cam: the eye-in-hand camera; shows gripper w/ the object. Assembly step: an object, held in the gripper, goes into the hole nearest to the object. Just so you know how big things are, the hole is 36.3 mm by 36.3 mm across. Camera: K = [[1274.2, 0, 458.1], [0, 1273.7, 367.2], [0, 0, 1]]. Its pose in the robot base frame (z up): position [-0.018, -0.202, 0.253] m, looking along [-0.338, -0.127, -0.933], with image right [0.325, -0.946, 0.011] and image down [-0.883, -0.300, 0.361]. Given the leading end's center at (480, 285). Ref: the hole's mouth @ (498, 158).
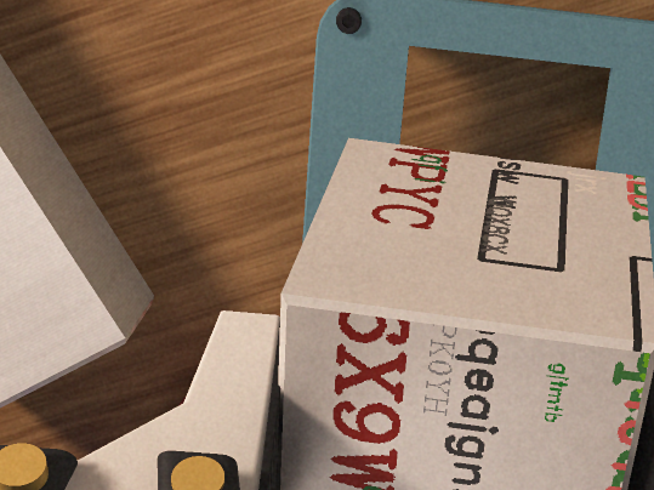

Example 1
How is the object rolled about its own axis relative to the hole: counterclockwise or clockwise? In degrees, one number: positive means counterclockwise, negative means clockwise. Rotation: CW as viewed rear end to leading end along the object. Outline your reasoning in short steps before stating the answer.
Across its leading end, its midline runs from (347, 267) to (613, 302)
Matched to the hole, that would run from (347, 267) to (613, 302)
So it's rolled about 0°
=> 0
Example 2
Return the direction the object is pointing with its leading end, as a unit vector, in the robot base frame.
[0.21, -0.03, -0.98]
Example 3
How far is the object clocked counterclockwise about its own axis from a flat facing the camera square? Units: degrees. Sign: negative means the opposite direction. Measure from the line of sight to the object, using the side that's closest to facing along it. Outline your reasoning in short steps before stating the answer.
Across its leading end, its midline runs from (347, 267) to (613, 302)
Square to the camera, that would run from (347, 264) to (613, 306)
So it's rolled about 2° counterclockwise
=> 2
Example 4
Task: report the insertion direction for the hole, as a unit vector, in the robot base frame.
[0.00, 0.00, -1.00]
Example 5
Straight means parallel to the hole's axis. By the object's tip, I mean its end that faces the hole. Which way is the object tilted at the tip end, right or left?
Right
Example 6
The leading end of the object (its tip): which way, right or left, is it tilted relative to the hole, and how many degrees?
Right, 6°
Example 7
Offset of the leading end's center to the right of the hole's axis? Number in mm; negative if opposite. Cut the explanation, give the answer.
-5.5
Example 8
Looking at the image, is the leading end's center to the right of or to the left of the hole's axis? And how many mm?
5.5 mm left
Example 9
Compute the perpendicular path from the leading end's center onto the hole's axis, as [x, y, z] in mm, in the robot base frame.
[1.1, -5.4, 0.0]
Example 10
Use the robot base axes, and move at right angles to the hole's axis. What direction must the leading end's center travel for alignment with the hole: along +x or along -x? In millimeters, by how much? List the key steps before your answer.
Move right ≈ 5.5 mm, along [0.33, -0.95, 0.00]
Move toward the bottom of the picture ≈ 0.7 mm, along [-0.95, -0.33, 0.00]
x: 5.5 × 0.33 + 0.7 × -0.95 = 1.2 mm
=> 1.2 mm +x
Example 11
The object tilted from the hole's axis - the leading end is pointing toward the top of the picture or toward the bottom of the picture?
up
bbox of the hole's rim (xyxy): [390, 45, 612, 263]
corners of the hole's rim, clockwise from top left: (408, 45), (612, 68), (582, 263), (390, 244)
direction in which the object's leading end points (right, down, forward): [0.09, -0.53, 0.85]
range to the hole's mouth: 23.5 cm
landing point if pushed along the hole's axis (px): (468, 154)
